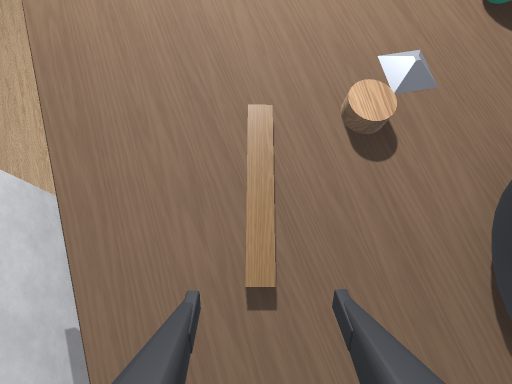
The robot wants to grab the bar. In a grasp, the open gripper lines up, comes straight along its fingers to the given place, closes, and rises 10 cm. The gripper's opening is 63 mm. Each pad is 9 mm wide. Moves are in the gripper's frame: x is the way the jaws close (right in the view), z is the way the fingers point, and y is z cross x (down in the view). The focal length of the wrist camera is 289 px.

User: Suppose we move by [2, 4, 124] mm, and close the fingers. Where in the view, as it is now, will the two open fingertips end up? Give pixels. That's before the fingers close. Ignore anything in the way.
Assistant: [224, 201] and [295, 201]

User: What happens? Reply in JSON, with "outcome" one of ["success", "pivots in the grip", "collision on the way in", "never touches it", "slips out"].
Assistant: {"outcome": "success"}
